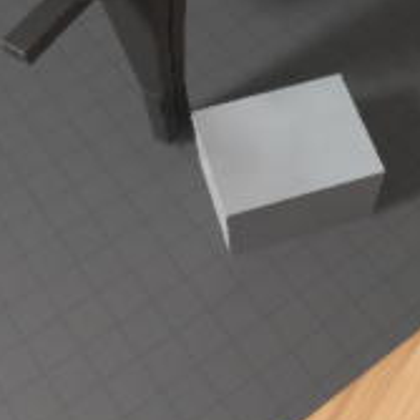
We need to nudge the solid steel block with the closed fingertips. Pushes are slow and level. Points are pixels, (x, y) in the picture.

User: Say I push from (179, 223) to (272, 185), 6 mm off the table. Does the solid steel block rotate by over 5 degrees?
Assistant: No.
